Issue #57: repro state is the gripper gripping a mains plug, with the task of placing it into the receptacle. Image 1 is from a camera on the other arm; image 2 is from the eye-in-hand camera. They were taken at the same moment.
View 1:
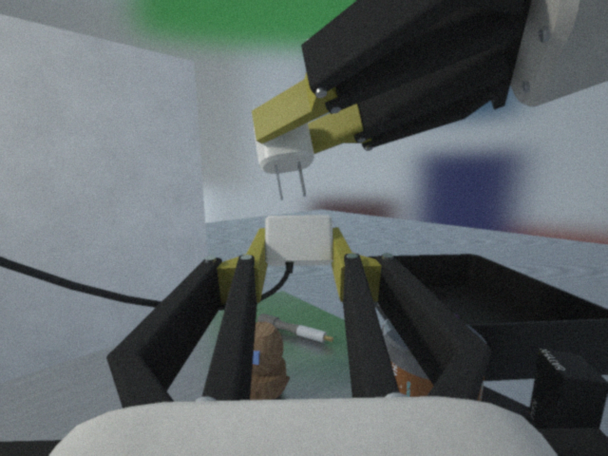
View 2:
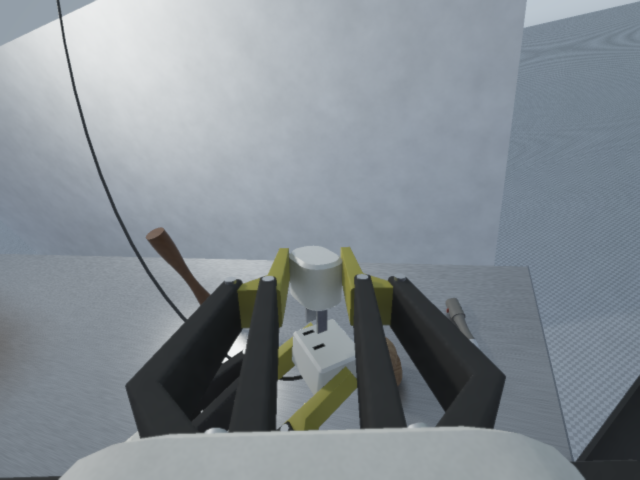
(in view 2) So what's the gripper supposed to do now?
Swing the mains plug's back end 5 degrees to the right and 8 degrees toward the viewer, pivoting on its leading end. Shift the mains plug 1 mm to the left and 2 mm away from the viewer. Then slide it straight in.
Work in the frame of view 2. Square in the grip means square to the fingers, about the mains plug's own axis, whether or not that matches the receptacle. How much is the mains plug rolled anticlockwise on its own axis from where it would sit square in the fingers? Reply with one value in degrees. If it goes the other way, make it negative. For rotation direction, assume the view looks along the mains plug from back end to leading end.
30
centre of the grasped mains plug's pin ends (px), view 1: [293, 196]
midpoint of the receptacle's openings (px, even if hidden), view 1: [289, 218]
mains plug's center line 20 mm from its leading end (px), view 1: [287, 163]
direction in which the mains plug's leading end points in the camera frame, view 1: [0.17, 0.97, -0.18]
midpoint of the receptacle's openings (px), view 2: [313, 339]
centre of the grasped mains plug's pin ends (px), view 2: [316, 326]
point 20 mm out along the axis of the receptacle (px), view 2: [316, 313]
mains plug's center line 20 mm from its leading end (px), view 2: [315, 295]
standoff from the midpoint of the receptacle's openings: 12 mm
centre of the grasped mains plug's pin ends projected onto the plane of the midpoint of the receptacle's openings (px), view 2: [314, 342]
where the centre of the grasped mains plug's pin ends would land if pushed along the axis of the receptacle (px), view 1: [293, 218]
